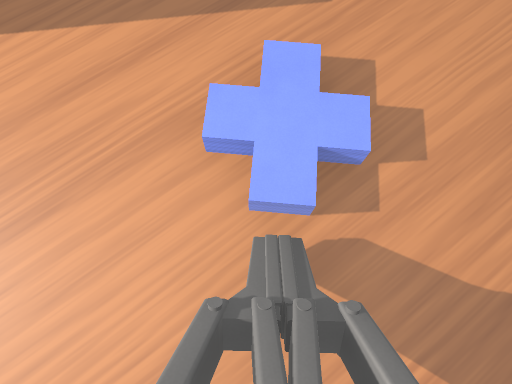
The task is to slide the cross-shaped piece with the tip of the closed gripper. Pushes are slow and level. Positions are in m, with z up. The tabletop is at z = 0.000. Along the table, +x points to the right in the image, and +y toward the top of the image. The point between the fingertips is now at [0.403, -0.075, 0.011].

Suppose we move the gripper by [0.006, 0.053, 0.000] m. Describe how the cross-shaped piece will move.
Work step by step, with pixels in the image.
The push goes from [276, 251] to [287, 136].
In the image, it goes mostly up.
The center of mass is at [286, 124].
The push's line passes through the center of mass.
Pushing up, through the center of mass, slides it with almost no turn.
Answer: It slides along with almost no turn.
